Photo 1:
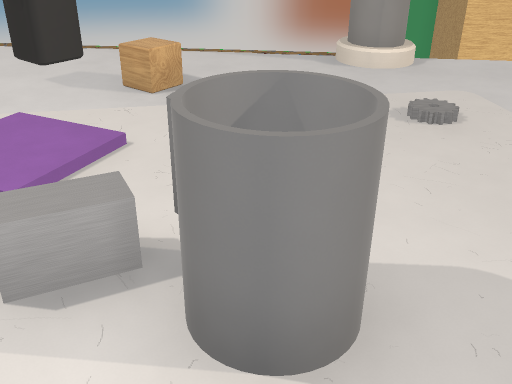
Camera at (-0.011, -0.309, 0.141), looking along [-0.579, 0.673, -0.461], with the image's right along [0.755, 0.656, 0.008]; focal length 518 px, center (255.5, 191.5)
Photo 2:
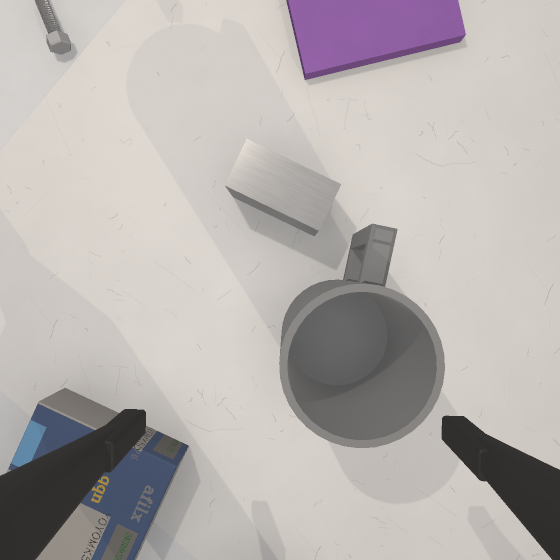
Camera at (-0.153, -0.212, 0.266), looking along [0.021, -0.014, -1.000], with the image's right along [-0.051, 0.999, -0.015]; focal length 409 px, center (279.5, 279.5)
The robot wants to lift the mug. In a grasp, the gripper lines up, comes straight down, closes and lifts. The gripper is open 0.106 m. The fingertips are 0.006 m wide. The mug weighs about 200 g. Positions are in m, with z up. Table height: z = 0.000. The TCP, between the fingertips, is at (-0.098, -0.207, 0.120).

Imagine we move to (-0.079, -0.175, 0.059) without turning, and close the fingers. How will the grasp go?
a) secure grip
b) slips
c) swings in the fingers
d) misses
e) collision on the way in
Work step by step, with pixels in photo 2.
Open fingertips: (247, 418) and (456, 422)
Their height above the table: 0.059 m
Way in: clear.
The fingers overlap it by 0.030 m from their tips.
They meet a corner or a slope.
That's too steep for friction to hold.
Answer: b

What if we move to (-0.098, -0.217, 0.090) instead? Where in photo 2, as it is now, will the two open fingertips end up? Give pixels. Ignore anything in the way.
(146, 395) and (391, 400)

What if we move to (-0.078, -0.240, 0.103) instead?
(76, 450) and (339, 456)

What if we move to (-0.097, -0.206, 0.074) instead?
(181, 390) and (406, 394)

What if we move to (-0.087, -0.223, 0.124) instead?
(93, 453) and (395, 460)

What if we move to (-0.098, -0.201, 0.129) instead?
(155, 432) and (470, 439)

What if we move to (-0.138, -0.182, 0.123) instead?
(218, 315) and (523, 320)

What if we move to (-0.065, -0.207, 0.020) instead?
(200, 416) and (374, 419)

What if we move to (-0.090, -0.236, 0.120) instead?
(65, 439) and (358, 446)
